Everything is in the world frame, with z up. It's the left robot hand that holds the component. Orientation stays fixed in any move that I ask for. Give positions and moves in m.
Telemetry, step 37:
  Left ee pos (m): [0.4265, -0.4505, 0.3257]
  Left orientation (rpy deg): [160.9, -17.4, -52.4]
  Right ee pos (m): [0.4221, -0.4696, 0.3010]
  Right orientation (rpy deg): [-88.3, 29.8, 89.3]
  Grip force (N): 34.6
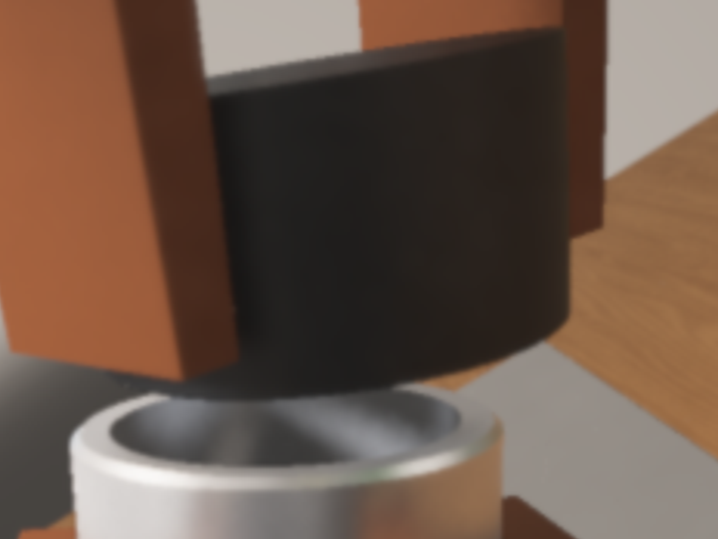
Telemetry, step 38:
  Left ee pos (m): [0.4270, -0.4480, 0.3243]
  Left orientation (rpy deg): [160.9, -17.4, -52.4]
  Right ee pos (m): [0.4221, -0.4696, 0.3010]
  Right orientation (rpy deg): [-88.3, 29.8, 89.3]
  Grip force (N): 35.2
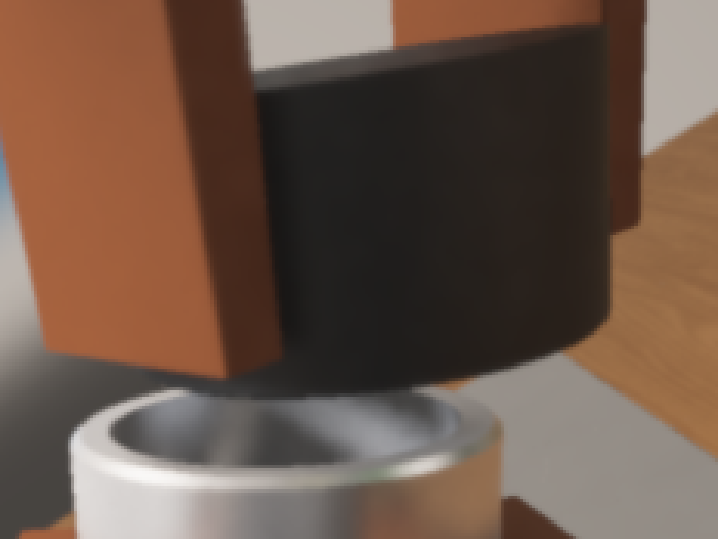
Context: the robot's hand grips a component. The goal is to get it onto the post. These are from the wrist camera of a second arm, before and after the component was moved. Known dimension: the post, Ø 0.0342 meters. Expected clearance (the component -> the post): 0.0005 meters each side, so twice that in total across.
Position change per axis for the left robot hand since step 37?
[0.0005, 0.0025, -0.0014]

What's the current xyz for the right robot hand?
[0.4221, -0.4696, 0.3010]

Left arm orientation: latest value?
[160.9, -17.4, -52.4]
